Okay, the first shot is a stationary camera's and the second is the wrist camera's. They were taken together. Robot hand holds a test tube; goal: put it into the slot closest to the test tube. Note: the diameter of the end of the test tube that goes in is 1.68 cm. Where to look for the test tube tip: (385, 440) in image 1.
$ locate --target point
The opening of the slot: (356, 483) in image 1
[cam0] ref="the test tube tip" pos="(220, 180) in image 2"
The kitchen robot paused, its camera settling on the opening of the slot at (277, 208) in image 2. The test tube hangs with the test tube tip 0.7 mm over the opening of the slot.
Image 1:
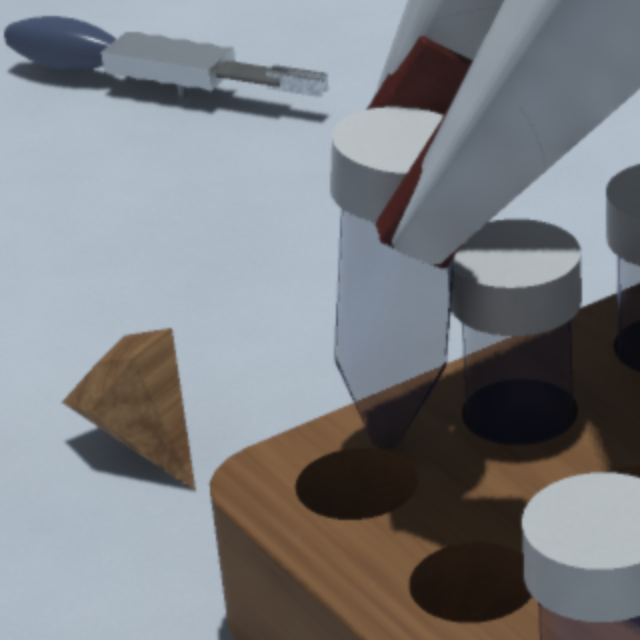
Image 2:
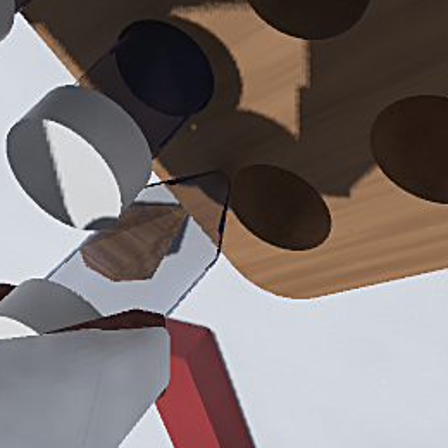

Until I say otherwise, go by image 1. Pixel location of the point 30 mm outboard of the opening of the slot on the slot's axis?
(341, 314)
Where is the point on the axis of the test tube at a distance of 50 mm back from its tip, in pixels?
(403, 151)
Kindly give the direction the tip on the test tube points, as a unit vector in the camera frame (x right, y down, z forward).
[-0.13, 0.83, 0.54]
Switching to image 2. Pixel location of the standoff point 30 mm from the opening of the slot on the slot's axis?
(190, 334)
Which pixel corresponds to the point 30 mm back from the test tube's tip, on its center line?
(121, 282)
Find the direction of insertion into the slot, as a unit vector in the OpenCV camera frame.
[0.59, -0.60, 0.54]
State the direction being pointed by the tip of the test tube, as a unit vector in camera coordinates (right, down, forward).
[0.62, -0.51, 0.59]
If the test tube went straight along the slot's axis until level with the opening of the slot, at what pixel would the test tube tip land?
(222, 178)
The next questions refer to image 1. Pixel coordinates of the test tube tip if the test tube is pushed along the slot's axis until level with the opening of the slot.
(385, 444)
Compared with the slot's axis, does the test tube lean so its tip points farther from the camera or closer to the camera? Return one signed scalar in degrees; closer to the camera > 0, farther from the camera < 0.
0
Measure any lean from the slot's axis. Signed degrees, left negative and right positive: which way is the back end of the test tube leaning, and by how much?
+7°
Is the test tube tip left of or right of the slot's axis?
Right
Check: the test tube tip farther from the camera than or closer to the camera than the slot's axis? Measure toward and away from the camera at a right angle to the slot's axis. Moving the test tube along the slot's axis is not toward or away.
Farther
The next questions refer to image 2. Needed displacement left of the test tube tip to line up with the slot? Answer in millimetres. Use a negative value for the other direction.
-10.3
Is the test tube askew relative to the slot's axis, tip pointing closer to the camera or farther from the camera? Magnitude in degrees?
Farther, 5 degrees
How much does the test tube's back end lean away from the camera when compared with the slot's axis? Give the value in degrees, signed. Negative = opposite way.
-5
